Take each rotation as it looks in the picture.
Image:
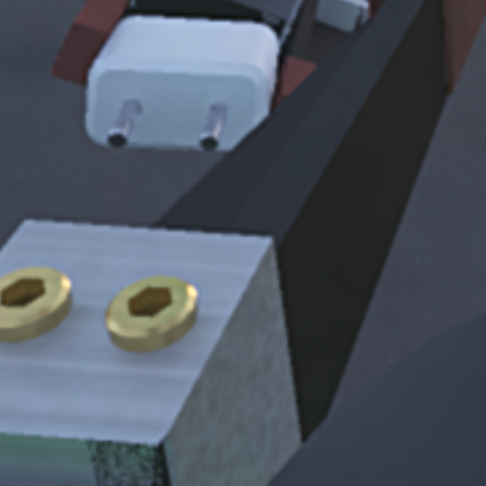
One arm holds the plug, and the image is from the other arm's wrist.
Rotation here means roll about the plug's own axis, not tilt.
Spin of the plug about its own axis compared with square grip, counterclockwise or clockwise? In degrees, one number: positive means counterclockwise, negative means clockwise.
18
